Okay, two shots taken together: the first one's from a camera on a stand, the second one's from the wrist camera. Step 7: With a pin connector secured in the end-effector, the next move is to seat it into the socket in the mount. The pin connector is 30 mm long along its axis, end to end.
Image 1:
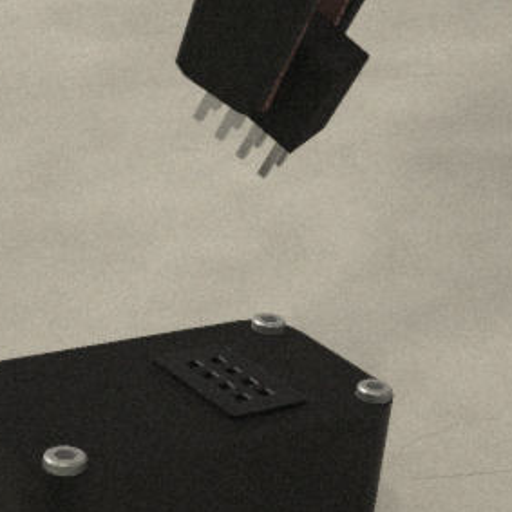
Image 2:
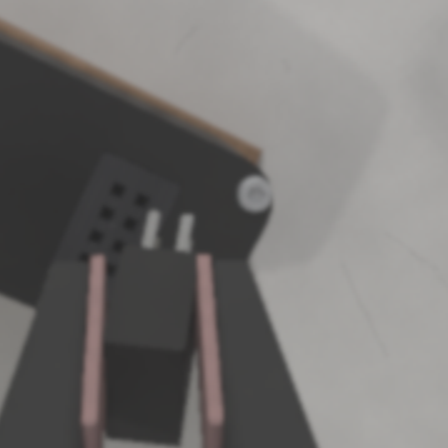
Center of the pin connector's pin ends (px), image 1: (238, 140)
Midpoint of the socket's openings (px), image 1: (228, 377)
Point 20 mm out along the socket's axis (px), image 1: (241, 278)
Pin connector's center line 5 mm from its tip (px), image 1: (249, 122)
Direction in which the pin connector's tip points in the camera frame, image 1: [-0.51, 0.58, 0.64]
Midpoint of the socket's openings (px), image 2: (113, 231)
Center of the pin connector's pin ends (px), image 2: (170, 254)
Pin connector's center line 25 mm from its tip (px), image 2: (147, 371)
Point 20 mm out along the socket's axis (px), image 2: (124, 256)
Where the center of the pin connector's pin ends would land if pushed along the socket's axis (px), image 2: (137, 199)
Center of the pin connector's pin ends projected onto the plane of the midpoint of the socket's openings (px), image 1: (212, 360)
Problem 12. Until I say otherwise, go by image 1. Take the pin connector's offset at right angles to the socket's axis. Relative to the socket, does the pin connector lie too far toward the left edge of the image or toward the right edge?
It lies too far toward the left edge.
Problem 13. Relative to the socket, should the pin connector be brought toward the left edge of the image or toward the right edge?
It should be brought toward the right edge.
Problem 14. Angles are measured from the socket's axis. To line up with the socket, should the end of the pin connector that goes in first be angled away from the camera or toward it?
toward
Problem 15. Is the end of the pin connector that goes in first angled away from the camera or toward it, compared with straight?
away
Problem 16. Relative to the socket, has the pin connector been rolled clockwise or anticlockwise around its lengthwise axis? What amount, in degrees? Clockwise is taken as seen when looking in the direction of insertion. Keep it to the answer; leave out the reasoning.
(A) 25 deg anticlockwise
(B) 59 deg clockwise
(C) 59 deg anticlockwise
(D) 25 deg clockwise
A
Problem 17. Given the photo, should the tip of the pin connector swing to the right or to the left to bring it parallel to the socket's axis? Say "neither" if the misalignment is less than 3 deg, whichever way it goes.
Right
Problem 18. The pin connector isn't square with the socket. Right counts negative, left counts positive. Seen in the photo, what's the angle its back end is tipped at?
-17°
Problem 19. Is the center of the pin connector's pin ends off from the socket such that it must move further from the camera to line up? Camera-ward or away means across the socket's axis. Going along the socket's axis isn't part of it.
No
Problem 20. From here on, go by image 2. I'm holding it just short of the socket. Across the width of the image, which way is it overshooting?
To the right.
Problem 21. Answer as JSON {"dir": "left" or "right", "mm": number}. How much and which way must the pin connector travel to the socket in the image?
{"dir": "left", "mm": 4.7}
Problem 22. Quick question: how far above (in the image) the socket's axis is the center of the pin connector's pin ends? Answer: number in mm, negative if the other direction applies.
6.1
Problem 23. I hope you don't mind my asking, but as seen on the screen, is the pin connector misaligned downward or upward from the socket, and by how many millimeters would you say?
Upward, 6.1 mm
